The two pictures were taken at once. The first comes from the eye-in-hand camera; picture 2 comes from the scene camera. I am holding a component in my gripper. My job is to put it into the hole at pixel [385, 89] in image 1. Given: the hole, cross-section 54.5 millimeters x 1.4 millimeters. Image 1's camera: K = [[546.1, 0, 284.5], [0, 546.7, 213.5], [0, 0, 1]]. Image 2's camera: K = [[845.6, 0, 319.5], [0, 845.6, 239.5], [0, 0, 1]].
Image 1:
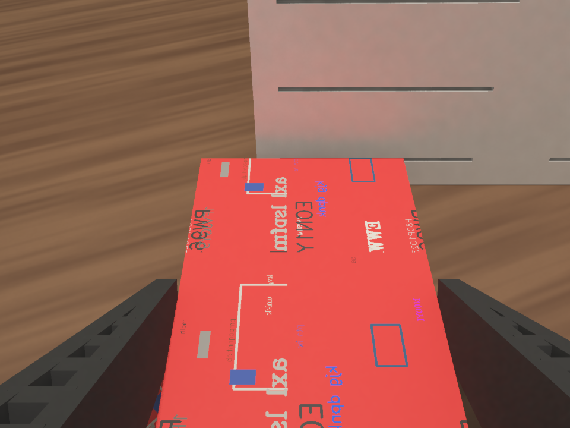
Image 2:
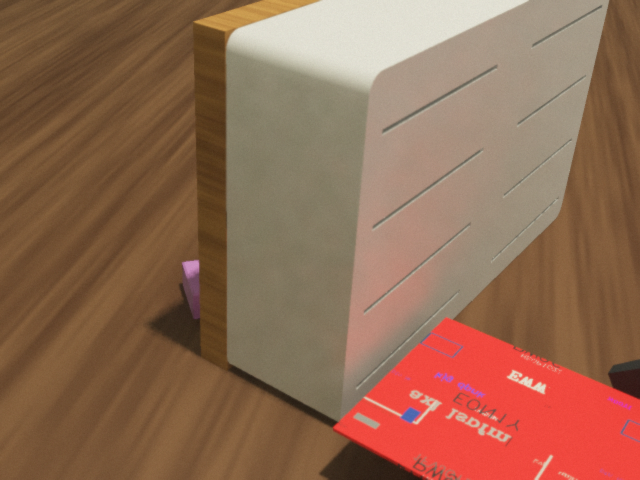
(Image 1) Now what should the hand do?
Shift the component 23 mm right and 14 mm towards the camera. Then push it straight in.

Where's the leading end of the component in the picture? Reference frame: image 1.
(302, 159)

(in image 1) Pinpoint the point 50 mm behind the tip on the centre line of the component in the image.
(307, 315)

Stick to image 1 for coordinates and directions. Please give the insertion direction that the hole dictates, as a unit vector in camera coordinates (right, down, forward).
[0.01, -0.71, 0.71]

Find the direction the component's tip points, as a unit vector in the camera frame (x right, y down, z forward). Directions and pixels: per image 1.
[0.00, -0.71, 0.71]

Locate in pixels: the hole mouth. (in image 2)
(422, 264)

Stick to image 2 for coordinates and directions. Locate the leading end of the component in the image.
(394, 368)

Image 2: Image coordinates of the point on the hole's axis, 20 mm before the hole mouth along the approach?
(492, 293)

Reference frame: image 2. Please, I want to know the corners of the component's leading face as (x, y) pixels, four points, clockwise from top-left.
(336, 424), (443, 319), (442, 322), (335, 427)

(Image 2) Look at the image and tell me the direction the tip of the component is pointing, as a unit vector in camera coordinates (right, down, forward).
[-0.82, -0.34, 0.47]

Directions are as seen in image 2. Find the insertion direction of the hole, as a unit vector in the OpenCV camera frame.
[-0.81, -0.34, 0.48]

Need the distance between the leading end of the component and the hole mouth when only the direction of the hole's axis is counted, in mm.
6 mm

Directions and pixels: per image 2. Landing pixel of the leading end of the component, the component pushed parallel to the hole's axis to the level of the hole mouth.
(372, 357)

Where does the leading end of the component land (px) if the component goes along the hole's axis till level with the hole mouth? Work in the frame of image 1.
(302, 144)
